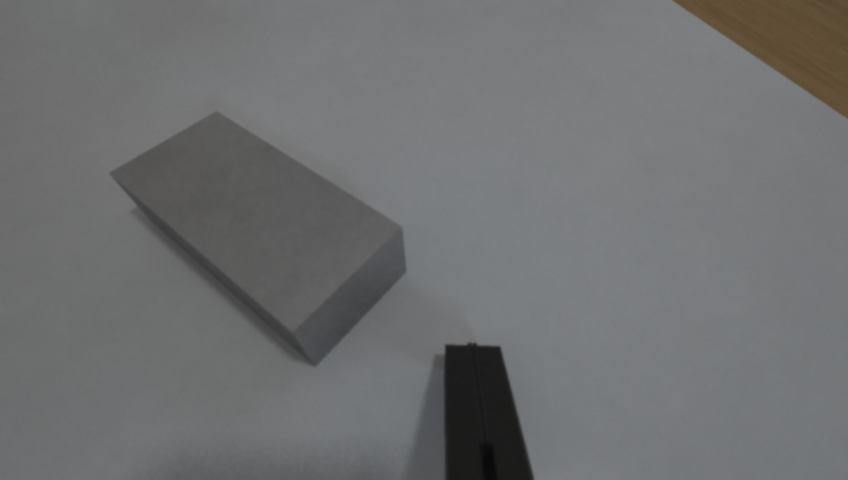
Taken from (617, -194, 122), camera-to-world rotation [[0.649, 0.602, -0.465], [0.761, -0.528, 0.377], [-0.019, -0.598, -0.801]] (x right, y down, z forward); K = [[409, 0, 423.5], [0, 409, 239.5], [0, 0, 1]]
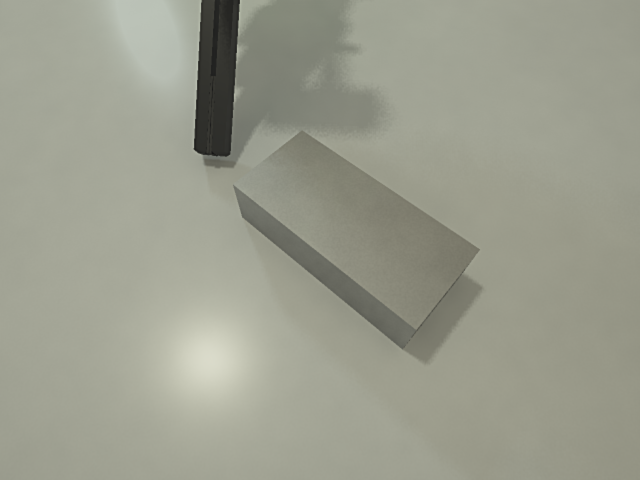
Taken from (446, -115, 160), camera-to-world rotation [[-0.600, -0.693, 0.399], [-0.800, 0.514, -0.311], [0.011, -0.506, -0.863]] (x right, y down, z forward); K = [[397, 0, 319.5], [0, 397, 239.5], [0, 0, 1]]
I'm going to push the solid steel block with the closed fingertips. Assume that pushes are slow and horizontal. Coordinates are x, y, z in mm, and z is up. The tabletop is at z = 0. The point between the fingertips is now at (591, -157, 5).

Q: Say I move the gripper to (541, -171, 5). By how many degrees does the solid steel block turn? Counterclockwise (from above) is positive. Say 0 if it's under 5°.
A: 0

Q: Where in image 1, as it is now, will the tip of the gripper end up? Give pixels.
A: (334, 276)

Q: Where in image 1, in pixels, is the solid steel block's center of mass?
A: (259, 222)

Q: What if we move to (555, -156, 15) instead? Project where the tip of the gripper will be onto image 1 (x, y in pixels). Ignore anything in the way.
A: (394, 262)
